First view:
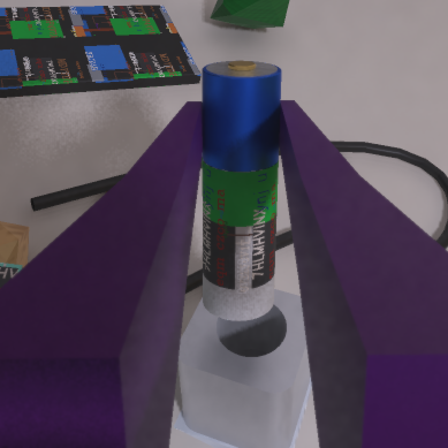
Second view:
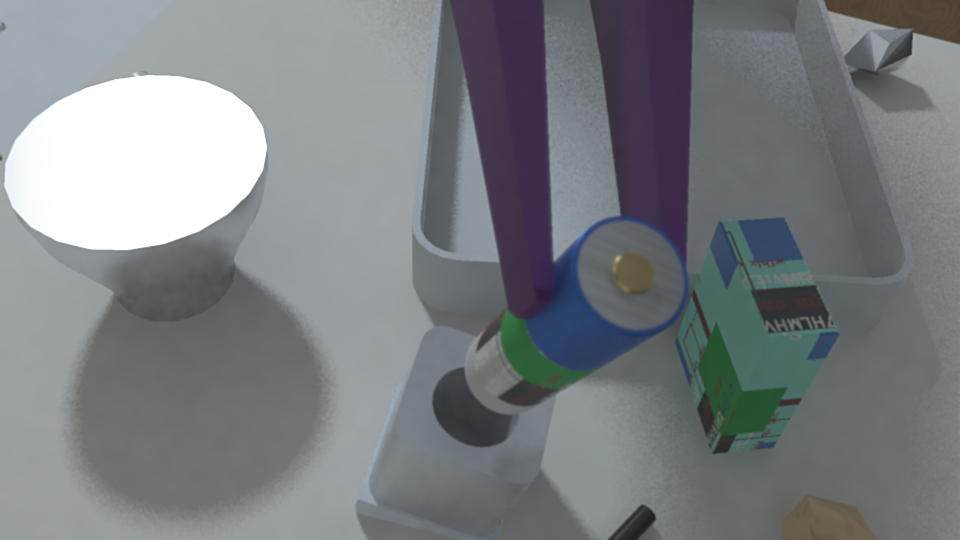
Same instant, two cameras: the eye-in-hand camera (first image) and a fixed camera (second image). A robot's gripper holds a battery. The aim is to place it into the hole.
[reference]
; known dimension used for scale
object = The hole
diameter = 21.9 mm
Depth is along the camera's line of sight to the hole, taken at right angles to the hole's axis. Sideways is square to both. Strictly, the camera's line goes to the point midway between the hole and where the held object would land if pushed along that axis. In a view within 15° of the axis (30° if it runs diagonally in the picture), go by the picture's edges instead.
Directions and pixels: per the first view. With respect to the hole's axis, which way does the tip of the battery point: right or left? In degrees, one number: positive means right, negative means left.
-1
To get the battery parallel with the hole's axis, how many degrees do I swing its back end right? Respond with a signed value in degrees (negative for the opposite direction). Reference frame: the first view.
-1
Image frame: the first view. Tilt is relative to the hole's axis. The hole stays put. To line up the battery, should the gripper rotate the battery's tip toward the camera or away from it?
Rotate the tip 17° away from the camera.
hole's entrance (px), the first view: [251, 326]
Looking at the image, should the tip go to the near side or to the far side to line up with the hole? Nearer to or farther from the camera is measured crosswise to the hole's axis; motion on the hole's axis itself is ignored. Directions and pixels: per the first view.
far side
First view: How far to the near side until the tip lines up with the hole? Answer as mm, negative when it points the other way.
-2.0
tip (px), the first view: [238, 300]
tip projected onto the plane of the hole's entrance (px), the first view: [238, 331]
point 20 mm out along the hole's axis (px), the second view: [499, 364]
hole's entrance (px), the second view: [476, 405]
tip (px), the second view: [507, 370]
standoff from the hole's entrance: 14.2 mm
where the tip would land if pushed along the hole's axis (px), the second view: [491, 399]
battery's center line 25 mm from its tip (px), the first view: [239, 223]
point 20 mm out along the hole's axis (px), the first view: [251, 281]
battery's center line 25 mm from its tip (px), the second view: [542, 343]
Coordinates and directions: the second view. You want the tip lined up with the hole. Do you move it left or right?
left
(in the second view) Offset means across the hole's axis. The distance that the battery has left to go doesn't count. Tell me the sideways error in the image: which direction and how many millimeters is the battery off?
Right, 2.3 mm
